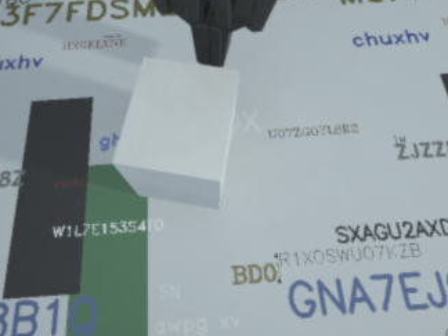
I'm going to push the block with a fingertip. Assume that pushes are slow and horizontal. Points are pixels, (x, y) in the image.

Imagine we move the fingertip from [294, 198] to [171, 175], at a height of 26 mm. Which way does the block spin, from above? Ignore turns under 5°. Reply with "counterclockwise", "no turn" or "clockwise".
clockwise

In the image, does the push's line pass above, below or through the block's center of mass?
Below it

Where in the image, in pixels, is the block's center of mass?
[184, 139]

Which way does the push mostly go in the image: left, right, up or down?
left
